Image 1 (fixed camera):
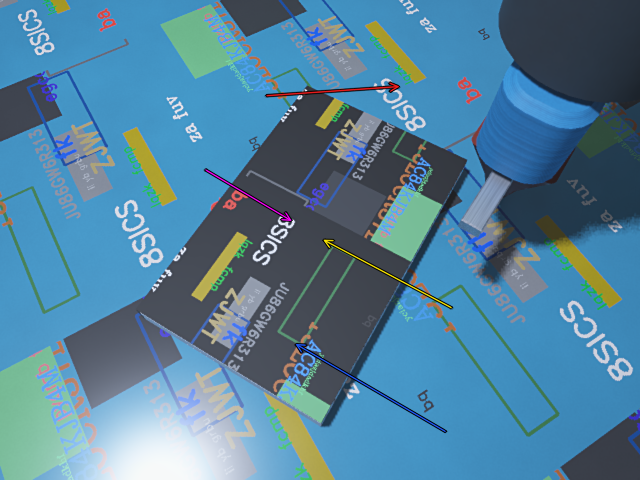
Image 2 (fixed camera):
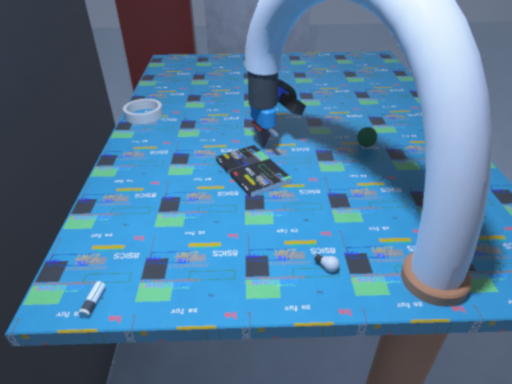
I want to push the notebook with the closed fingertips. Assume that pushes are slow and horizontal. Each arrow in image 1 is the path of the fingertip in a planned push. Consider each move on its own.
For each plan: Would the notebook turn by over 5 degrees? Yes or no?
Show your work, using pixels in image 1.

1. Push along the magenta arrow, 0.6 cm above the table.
Center of mass: (312, 235)
Path: (205, 170) to (290, 220)
Looking along the push, its line passes 0.1 cm left of the center of mass.
That leaves almost no lever to turn it.
Answer: No

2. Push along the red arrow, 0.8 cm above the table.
Center of mass: (312, 235)
Path: (266, 95) to (398, 86)
Looking along the push, its line passes 8.3 cm left of the center of mass.
Pushing on the left turns it clockwise.
Answer: Yes

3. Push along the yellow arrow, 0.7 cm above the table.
Center of mass: (312, 235)
Path: (451, 307) to (324, 240)
The line of the push goes through the center of mass.
That leaves almost no lever to turn it.
Answer: No
